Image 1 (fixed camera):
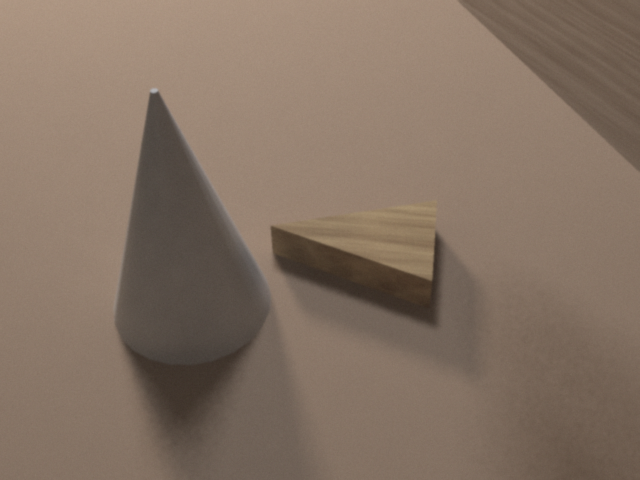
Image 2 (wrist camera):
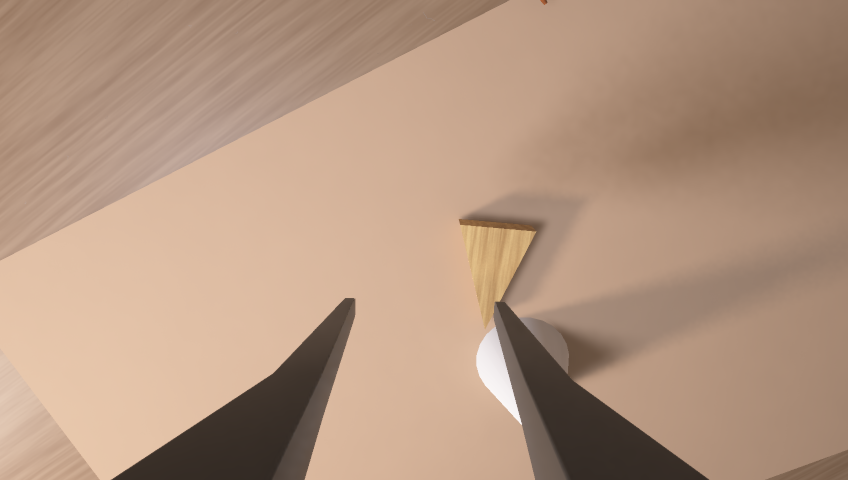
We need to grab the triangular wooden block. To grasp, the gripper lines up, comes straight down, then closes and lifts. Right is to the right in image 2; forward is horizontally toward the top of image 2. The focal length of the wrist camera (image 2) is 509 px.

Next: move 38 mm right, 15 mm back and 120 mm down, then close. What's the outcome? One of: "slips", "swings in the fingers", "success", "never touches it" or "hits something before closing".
success

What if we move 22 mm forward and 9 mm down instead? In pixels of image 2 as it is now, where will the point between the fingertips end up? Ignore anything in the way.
[424, 236]

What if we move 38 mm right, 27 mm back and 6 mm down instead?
[532, 373]

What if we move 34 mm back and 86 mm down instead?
[426, 303]

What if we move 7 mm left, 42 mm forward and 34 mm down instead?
[407, 167]
